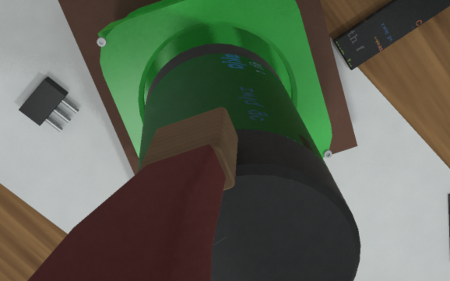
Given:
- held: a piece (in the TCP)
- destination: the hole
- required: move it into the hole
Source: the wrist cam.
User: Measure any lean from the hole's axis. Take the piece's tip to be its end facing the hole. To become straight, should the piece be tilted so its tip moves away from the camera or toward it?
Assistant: It should be tilted so its tip moves away from the camera.
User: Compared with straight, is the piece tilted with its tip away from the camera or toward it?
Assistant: It's tilted with its tip toward the camera.
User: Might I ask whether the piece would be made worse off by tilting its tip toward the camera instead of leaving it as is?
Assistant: Yes
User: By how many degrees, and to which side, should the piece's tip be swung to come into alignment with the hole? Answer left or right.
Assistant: 2 degrees, right
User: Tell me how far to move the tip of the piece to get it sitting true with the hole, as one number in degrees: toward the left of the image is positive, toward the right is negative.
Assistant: -2°
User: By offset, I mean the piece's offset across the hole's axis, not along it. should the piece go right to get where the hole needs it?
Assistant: yes
